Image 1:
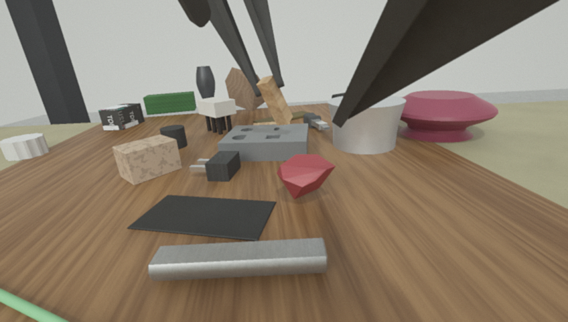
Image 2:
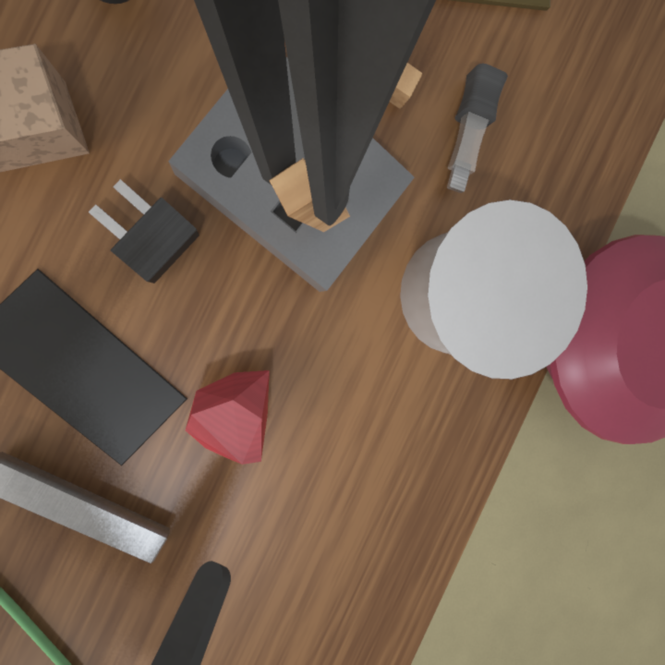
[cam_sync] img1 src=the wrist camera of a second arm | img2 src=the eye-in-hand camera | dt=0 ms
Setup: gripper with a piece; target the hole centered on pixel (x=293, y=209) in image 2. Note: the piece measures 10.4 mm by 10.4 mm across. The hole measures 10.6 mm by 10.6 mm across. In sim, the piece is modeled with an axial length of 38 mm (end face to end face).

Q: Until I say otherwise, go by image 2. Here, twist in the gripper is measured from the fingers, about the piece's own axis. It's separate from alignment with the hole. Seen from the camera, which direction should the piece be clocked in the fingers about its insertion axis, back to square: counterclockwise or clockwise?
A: counterclockwise
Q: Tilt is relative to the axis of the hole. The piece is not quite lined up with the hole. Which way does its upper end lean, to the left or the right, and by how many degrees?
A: To the left, 25°
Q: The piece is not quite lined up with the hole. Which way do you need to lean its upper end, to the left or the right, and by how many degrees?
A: To the right, 25°
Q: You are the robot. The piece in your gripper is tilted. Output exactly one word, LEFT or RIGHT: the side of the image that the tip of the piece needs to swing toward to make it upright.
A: LEFT
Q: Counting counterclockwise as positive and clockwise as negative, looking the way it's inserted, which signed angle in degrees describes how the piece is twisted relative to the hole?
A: -23°
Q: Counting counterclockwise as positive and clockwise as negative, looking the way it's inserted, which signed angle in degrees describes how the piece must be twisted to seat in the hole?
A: 23°
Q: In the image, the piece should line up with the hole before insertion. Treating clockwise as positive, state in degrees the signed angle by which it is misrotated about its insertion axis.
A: +23°
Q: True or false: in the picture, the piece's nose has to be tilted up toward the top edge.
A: False
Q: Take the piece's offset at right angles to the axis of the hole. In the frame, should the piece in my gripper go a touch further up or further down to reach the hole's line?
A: up
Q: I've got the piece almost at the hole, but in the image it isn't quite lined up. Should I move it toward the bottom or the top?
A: top
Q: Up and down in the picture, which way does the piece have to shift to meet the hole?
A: Up
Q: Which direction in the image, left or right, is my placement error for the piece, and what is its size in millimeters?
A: Right, 10.9 mm
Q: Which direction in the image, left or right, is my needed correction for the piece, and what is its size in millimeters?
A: Left, 10.9 mm
